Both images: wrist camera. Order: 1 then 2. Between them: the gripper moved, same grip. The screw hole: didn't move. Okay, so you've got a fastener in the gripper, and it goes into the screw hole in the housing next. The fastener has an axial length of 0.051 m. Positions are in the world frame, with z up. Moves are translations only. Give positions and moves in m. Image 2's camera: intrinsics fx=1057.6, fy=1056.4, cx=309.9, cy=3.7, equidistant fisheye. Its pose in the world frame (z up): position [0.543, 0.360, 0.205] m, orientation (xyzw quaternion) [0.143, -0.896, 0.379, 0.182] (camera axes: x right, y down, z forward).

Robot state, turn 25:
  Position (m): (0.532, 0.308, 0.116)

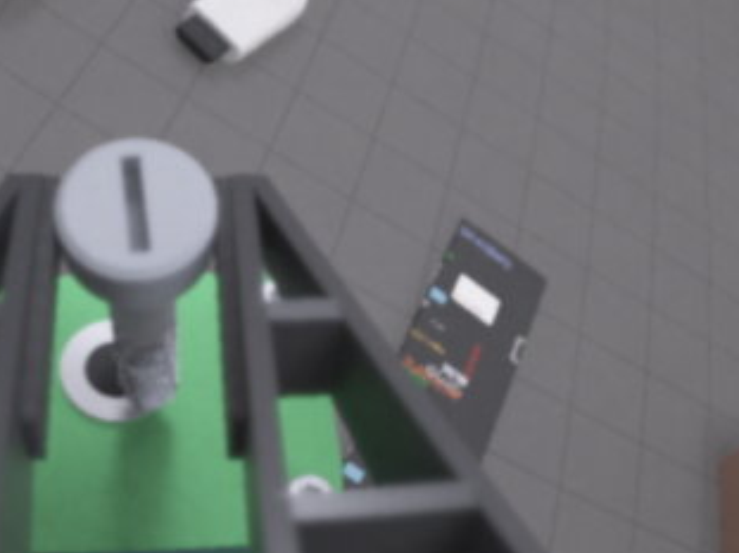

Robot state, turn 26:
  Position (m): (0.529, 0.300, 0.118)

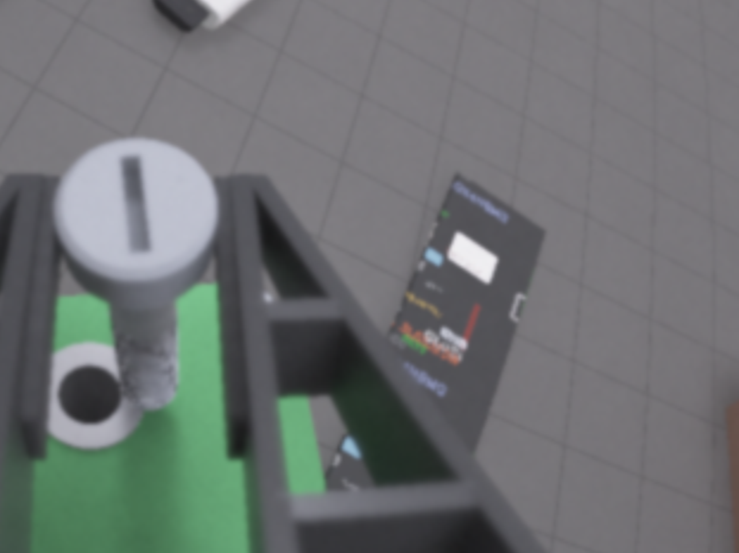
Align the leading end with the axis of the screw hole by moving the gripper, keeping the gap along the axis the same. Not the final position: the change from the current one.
(0.008, 0.002, -0.003)
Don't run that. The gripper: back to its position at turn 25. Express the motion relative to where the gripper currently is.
(0.003, 0.008, -0.002)
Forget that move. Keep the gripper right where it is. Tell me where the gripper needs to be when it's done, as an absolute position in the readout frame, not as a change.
(0.529, 0.300, 0.118)
